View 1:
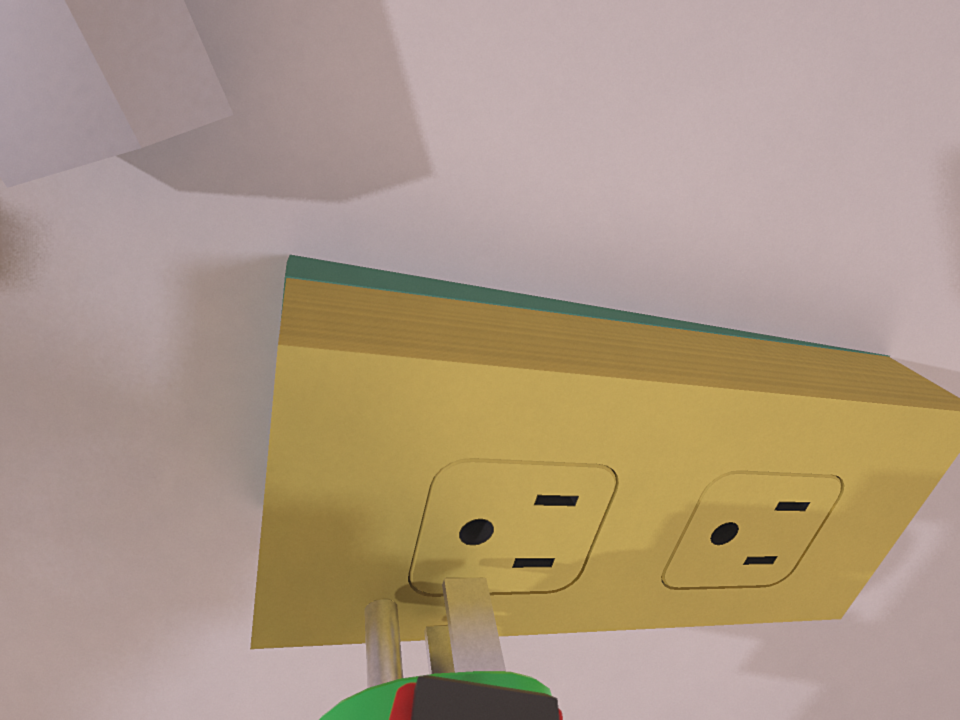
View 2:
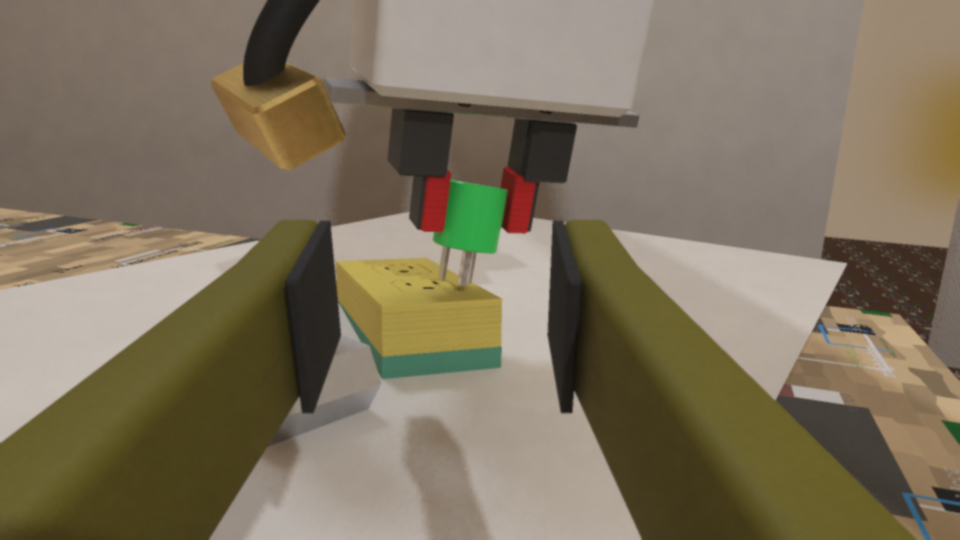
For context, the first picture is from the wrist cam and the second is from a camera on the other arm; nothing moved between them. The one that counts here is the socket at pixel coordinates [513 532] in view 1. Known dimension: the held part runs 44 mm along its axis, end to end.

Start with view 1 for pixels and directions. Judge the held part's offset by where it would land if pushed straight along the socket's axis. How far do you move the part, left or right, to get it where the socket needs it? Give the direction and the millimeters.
16.1 mm right
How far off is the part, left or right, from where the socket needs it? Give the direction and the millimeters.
16.1 mm left
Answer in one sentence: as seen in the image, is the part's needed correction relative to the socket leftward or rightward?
Its needed correction is rightward.
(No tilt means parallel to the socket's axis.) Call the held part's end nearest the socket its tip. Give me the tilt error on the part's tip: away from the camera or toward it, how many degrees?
Toward the camera, 8°
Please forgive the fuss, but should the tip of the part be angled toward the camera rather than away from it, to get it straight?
No
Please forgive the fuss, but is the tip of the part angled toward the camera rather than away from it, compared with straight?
Yes
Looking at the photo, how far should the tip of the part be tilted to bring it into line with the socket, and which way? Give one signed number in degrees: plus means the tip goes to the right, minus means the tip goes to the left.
-4°
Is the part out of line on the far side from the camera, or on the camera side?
On the far side from the camera, 5.8 mm.
